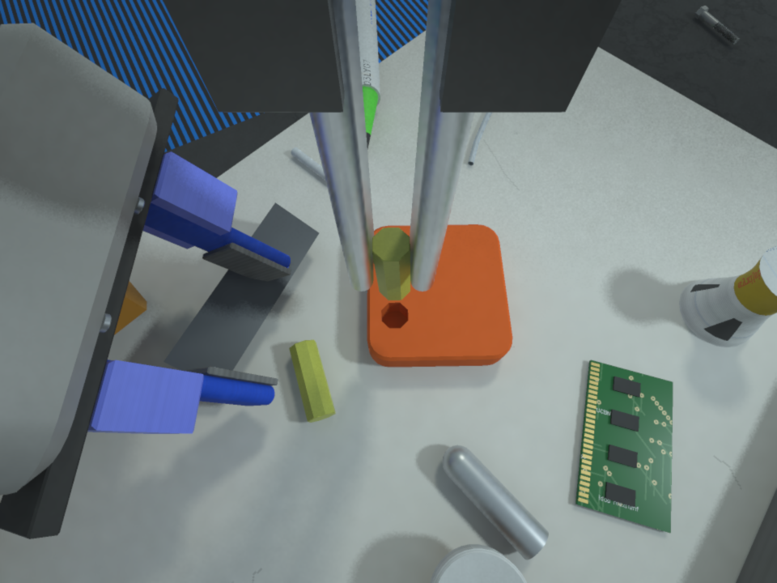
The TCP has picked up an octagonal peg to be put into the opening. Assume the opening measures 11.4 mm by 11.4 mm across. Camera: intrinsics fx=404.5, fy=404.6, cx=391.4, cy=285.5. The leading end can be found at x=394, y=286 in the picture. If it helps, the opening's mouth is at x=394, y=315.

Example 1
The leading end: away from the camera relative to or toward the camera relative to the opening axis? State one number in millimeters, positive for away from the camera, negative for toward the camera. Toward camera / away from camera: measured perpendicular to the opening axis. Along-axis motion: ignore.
1.8
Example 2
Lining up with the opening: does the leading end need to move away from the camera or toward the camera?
toward
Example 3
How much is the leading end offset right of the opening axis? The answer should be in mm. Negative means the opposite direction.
-0.2
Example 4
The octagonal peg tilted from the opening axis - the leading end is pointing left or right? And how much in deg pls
right, 2°
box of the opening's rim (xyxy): [381, 302, 408, 328]
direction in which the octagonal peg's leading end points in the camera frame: [0.04, 0.39, 0.92]
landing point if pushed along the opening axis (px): x=394, y=311
